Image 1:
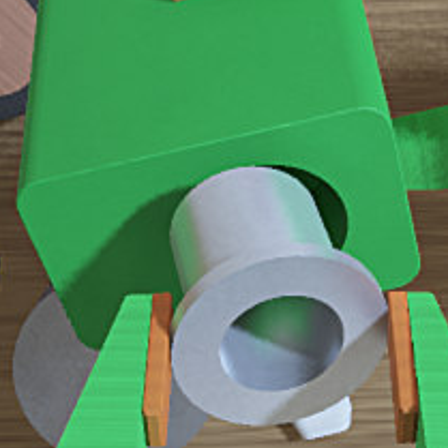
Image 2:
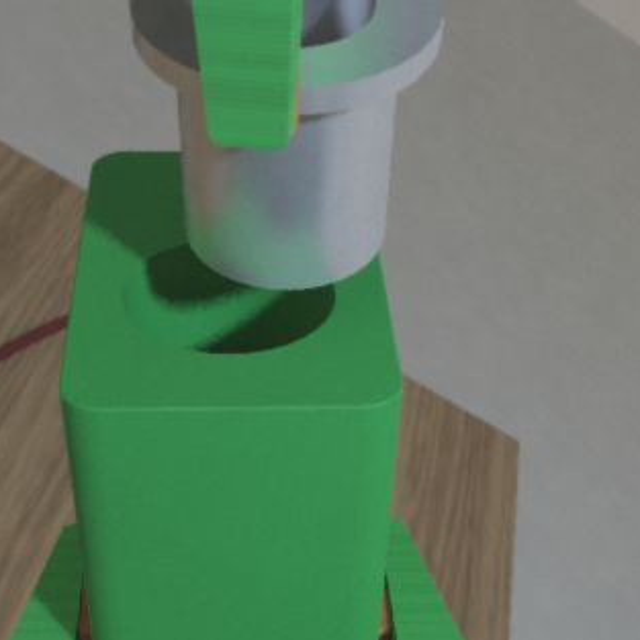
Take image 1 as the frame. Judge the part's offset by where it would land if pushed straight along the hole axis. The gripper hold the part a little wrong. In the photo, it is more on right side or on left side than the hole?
Left side
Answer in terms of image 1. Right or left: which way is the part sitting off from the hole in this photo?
left
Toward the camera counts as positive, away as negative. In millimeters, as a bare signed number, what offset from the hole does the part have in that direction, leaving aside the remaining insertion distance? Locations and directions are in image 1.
4.3
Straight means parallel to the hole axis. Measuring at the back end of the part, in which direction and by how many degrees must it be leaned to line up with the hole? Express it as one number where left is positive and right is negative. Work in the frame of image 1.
+8°
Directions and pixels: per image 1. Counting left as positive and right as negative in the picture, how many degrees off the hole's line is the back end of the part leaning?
-8°
